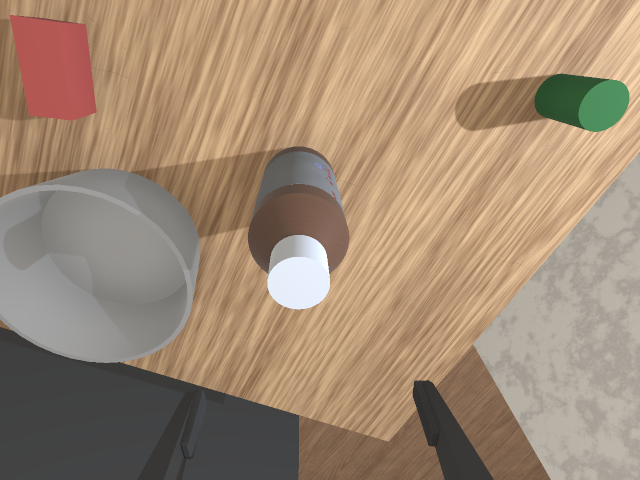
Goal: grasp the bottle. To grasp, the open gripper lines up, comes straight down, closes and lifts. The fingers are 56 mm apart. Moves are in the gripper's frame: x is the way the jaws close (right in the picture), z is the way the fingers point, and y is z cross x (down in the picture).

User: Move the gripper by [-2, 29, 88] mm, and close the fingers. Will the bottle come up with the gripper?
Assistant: No.
